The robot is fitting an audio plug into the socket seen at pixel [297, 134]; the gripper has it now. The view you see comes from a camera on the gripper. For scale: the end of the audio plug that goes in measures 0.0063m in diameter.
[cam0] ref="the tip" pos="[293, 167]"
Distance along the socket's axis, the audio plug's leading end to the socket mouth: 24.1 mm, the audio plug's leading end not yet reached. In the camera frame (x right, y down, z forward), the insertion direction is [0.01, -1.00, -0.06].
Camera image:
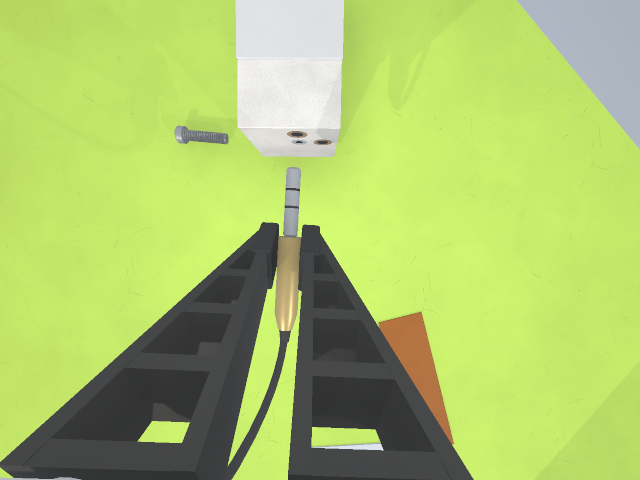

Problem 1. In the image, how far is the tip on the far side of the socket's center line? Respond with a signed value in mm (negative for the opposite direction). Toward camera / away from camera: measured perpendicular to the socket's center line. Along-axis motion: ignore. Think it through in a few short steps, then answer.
Tip at [293, 167], socket at [297, 134]
Gap along the axis ≈ 24.1 mm
Pushed straight in, it lands at [294, 110]
Its miss has a component of 23.2 px closer to the camera
Scale that way ≈ 0.75 px/mm
Offset = 23.2 / 0.75 = 30.9 mm
=> -30.9
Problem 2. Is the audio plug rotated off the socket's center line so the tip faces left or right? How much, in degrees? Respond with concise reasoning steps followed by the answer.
Tip at [293, 167]
50 mm back along its center line: [287, 281]
If it were straight, that would be at [292, 281]
The difference has a component of 5.2 px left
At about 2.26 px/mm, that's 5.2 / 2.26 = 2.3 mm
Its tail end leans asin(2.3 / 50) = 3° that way, so its tip points right
=> right, 3°
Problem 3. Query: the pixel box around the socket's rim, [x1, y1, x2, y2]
[291, 132, 303, 136]
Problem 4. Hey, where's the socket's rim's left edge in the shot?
[291, 134]
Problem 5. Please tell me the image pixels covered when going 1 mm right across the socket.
1.8
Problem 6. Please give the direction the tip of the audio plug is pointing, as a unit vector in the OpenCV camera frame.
[0.06, -1.00, -0.06]
